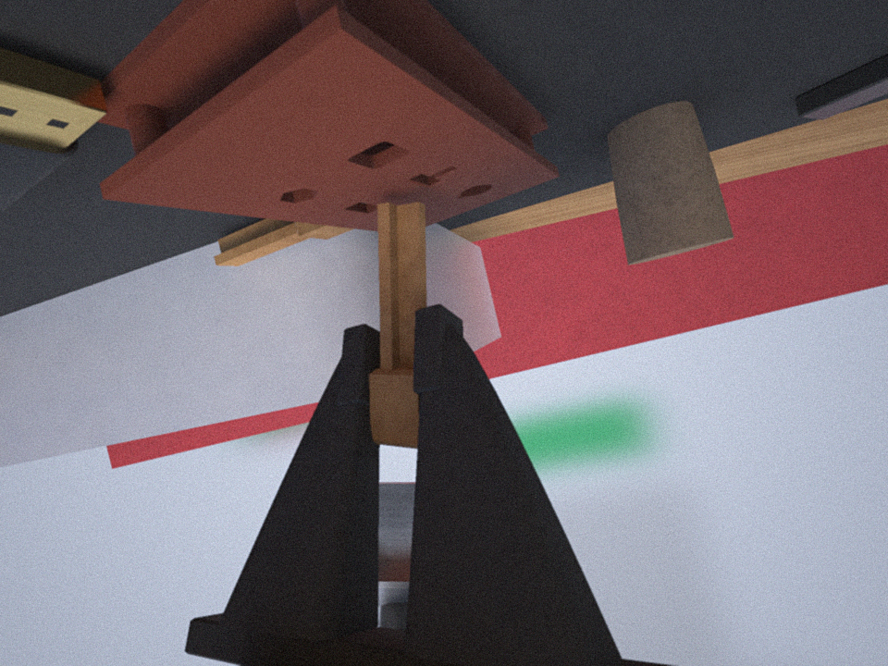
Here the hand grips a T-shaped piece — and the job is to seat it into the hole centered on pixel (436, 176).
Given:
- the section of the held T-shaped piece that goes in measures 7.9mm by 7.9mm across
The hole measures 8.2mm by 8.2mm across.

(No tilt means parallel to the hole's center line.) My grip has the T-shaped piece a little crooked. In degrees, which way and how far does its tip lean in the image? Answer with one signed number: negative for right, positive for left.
-12°
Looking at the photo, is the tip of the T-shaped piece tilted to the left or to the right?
To the right.
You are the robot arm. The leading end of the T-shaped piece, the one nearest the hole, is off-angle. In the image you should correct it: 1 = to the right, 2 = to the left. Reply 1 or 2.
2
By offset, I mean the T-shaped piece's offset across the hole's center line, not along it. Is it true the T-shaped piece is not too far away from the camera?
No
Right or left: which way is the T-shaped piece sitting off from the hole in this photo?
left
